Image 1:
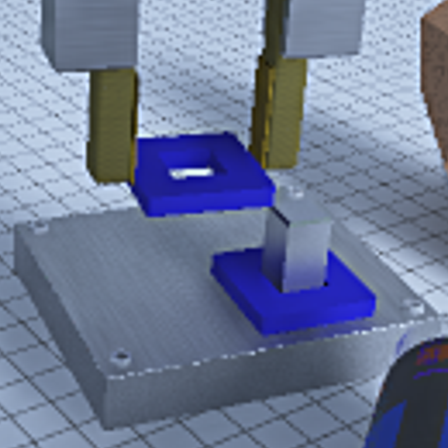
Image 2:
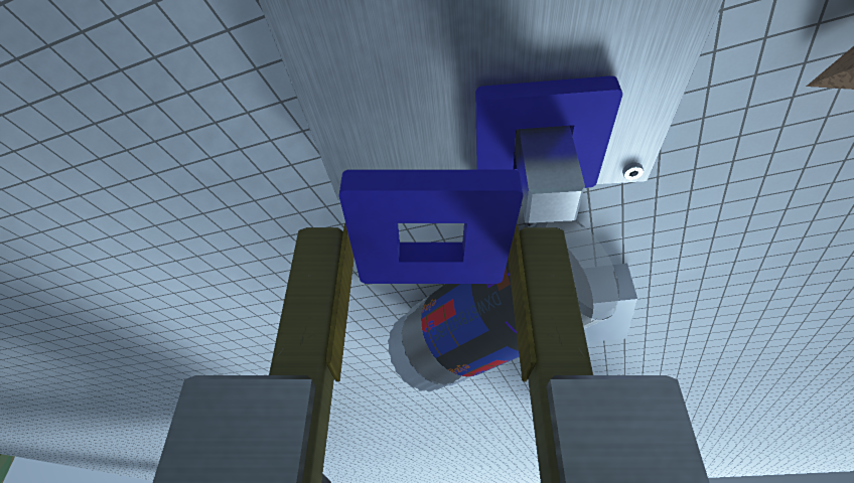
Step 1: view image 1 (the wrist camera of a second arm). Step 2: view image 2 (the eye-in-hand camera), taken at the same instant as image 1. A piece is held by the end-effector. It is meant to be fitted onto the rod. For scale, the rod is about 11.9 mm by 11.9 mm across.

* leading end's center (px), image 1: [191, 182]
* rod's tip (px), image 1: [299, 210]
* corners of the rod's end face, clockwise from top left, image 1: [271, 203], [308, 198], [327, 217], [290, 222]
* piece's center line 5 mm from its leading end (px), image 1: [192, 163]
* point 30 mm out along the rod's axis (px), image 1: [311, 100]
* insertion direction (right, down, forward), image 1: [-0.05, 0.92, 0.40]
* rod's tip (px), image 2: [553, 207]
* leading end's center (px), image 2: [431, 222]
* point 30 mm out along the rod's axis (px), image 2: [578, 332]
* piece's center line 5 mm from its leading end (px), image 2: [431, 242]
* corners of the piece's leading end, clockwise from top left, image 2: [340, 168], [521, 168], [499, 264], [362, 264]
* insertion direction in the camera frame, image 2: [0.00, -0.82, 0.58]
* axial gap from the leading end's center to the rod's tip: 8 mm
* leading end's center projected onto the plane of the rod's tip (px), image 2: [431, 193]
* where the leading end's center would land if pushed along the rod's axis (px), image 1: [188, 210]
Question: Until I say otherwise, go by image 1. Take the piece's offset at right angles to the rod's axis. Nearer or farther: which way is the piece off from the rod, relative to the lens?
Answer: Nearer
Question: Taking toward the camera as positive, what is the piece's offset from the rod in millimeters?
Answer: 6 mm
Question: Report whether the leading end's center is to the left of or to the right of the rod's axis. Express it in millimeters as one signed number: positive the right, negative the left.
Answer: -27
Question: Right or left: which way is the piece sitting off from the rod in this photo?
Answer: left
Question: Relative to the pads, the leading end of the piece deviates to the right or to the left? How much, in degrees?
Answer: Can't tell exactly from this view: probably between 35° left and 5° right. A closer look or another angle would help.
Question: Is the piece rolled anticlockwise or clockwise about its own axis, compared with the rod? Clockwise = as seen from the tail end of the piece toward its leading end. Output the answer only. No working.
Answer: clockwise
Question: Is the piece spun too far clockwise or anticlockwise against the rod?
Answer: clockwise
